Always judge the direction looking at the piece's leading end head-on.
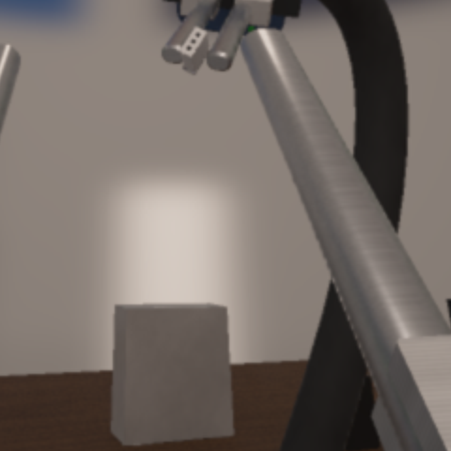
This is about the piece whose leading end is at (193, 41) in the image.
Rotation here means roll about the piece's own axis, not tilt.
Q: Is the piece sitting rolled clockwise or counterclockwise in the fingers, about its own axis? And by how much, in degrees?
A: clockwise, 19°
